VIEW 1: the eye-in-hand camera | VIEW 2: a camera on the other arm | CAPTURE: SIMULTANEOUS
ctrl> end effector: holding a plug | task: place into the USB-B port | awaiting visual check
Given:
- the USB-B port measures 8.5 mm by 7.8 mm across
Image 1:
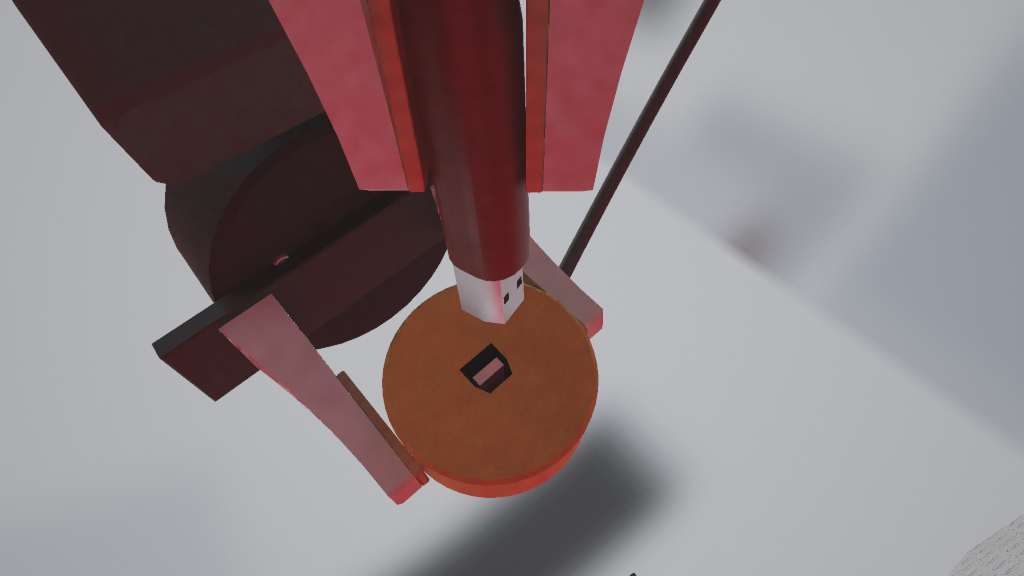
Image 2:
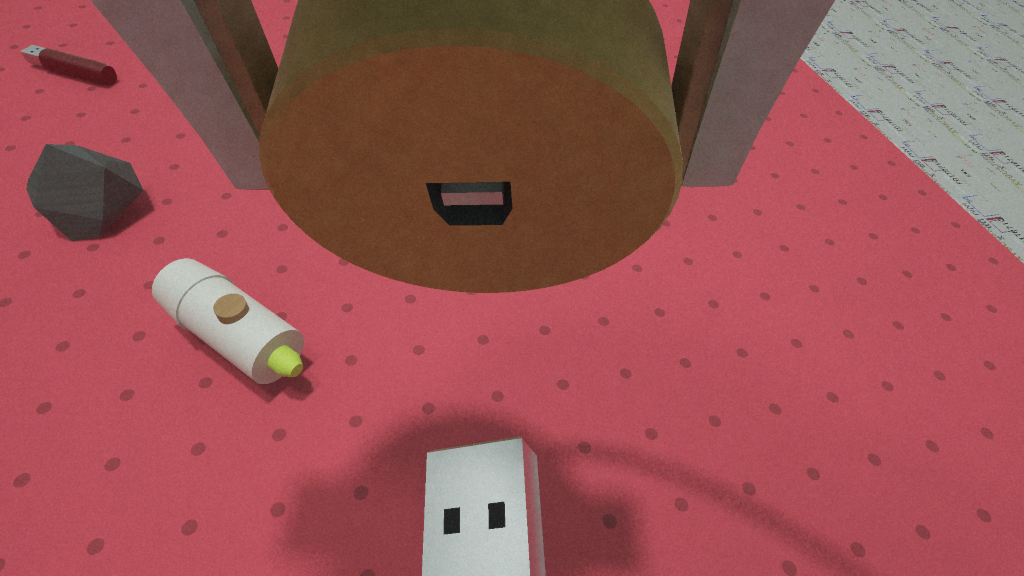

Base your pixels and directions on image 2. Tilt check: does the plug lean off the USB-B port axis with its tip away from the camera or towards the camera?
away

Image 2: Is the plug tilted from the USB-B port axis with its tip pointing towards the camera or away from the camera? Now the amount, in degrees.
9° away

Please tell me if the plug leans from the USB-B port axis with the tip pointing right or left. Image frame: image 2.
left

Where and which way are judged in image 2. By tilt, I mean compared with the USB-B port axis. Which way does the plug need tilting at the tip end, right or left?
Right

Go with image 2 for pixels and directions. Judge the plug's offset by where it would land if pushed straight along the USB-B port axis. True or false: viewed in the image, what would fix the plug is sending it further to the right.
False

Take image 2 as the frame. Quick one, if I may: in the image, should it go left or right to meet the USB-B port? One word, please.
left

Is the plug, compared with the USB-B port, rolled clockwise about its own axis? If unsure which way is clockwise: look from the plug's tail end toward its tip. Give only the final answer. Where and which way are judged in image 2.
no

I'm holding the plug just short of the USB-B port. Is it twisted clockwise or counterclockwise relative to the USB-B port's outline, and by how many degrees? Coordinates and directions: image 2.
Counterclockwise, 14 degrees.
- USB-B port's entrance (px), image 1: [488, 369]
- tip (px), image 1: [495, 302]
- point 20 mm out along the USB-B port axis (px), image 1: [484, 327]
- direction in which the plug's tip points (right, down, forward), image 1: [0.06, 0.61, 0.79]
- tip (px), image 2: [488, 456]
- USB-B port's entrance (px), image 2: [472, 205]
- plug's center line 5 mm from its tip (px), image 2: [490, 519]
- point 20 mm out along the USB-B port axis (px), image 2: [461, 390]
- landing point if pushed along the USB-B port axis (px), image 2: [497, 204]
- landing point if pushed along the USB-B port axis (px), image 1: [498, 361]

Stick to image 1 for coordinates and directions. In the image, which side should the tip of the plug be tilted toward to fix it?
Left

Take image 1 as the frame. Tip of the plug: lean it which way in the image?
Left
